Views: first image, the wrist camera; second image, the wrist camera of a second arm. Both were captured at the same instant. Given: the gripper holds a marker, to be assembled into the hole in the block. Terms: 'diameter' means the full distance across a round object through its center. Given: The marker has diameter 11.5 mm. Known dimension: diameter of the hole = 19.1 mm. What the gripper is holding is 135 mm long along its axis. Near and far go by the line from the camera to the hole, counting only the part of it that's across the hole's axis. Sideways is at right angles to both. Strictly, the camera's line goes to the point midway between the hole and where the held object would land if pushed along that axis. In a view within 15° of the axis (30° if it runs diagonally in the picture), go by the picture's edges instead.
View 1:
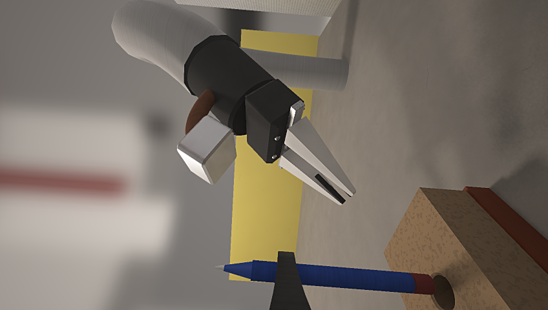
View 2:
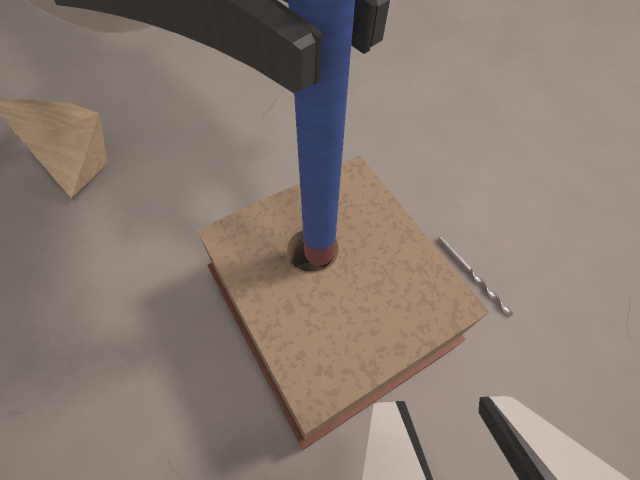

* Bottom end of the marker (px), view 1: (430, 284)
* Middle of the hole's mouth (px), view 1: (440, 292)
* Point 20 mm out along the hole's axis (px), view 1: (408, 290)
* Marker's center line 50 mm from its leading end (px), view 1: (352, 278)
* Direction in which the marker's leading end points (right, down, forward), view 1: [0.99, 0.10, 0.04]
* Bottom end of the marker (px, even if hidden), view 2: (319, 252)
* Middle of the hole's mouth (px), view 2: (310, 248)
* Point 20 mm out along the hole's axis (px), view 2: (311, 221)
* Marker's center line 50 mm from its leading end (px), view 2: (320, 171)
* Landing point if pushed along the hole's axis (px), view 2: (319, 256)
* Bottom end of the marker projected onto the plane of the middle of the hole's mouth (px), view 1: (435, 284)
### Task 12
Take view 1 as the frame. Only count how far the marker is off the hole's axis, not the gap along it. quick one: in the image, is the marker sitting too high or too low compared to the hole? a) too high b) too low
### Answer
a
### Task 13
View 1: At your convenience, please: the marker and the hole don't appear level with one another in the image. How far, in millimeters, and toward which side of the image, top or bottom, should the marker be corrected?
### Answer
Toward the bottom, 4 mm
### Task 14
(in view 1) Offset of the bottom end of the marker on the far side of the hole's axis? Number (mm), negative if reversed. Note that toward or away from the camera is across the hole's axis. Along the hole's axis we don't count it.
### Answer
3
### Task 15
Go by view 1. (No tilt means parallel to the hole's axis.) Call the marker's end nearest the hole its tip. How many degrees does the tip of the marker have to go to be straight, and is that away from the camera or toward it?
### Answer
2°, toward the camera
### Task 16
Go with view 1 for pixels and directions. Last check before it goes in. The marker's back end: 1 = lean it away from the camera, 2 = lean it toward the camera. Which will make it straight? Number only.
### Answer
1
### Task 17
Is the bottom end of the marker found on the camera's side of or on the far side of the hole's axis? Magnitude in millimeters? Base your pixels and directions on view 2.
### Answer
Camera's side, 4 mm
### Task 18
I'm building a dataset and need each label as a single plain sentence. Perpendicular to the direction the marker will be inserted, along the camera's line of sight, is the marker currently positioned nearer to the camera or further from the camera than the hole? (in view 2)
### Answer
It is positioned nearer to the camera.
